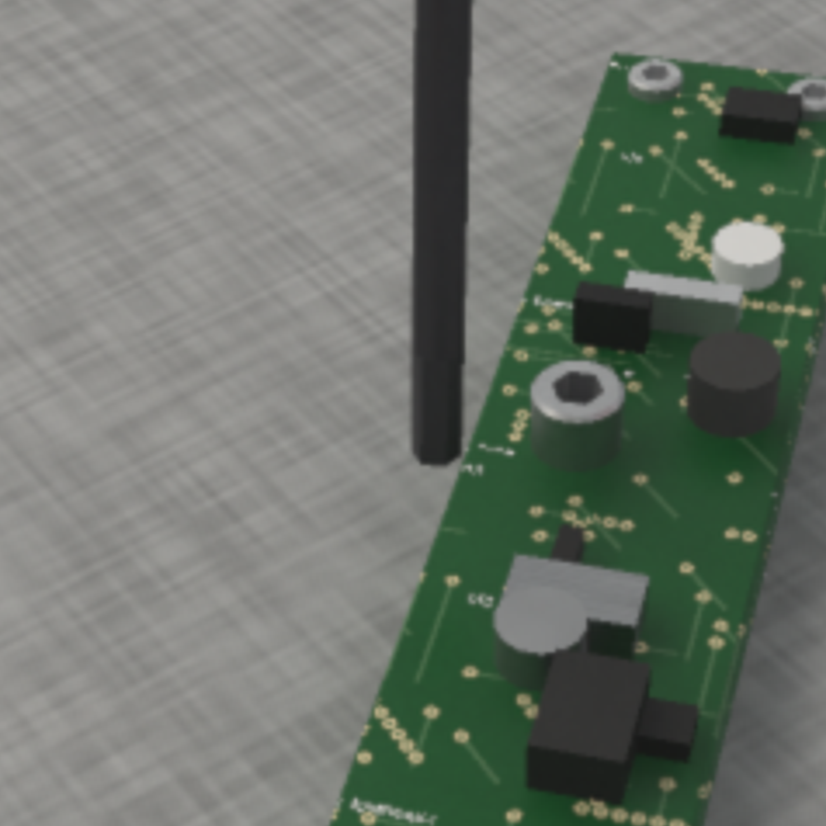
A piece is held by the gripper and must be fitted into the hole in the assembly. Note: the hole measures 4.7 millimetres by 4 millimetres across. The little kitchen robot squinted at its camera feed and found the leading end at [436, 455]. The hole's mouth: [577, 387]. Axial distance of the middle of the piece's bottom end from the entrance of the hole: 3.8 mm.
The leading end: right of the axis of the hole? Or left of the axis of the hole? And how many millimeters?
Left, 12 mm

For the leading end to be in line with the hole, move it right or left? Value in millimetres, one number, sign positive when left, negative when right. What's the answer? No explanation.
-12

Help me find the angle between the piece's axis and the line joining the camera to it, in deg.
57°

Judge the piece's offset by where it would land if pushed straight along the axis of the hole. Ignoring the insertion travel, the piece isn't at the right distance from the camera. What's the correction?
Move it farther from the camera.

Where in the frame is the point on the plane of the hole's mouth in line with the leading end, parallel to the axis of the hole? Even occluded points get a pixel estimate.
[437, 489]

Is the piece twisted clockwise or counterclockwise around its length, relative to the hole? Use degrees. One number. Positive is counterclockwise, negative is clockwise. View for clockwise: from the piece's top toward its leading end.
7

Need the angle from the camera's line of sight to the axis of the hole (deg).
49°

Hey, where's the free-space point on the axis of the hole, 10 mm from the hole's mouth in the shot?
[581, 294]

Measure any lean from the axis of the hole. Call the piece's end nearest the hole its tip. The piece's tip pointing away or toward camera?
toward

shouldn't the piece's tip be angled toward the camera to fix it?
no

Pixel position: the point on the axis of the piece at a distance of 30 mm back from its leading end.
[441, 107]

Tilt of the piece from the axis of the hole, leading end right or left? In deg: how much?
Left, 1°
